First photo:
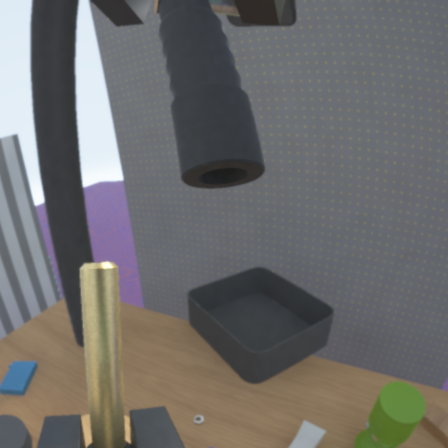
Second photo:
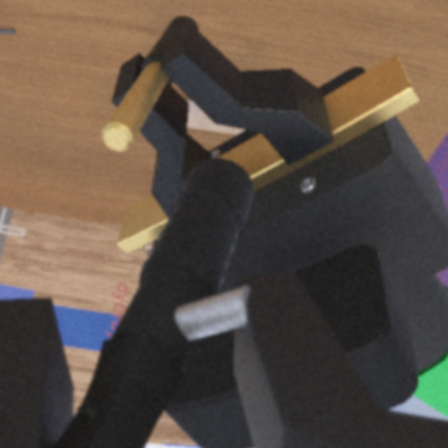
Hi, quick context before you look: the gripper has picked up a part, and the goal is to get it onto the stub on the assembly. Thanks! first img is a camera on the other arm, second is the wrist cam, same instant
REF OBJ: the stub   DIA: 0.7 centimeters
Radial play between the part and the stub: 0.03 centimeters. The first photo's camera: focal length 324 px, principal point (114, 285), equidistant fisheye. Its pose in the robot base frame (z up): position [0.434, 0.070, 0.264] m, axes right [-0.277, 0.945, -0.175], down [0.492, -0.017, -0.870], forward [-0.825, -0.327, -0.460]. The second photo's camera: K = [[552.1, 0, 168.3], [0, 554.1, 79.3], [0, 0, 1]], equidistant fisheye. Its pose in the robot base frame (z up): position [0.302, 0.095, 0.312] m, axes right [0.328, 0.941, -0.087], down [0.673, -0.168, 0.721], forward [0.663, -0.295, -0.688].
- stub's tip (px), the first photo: (98, 263)
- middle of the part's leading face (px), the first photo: (223, 176)
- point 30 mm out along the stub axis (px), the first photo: (92, 110)
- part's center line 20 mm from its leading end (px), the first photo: (201, 67)
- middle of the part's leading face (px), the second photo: (220, 187)
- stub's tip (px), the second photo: (115, 138)
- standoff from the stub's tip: 12.0 mm
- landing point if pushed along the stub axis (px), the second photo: (228, 155)
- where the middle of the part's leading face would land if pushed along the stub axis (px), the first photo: (228, 258)
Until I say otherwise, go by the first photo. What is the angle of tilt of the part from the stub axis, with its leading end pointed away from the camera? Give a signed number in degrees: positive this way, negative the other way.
-5
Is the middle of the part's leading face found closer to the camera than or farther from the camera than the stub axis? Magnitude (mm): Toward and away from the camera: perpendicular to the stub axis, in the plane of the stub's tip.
11.9 mm closer
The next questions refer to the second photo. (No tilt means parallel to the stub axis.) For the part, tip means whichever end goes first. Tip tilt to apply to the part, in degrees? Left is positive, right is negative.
+5°
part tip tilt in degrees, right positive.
5
